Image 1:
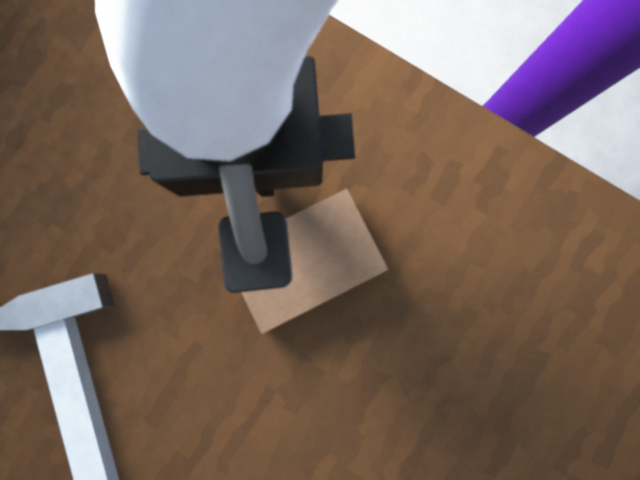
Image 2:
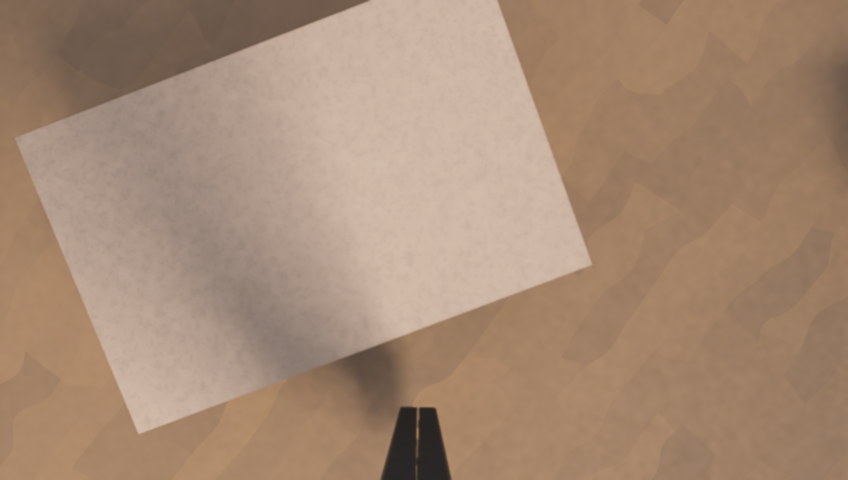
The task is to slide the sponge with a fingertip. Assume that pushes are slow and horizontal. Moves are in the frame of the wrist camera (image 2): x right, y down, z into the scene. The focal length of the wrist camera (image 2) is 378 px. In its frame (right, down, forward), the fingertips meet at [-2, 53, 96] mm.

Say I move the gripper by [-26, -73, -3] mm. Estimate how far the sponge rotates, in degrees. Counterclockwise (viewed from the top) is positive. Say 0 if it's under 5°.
0
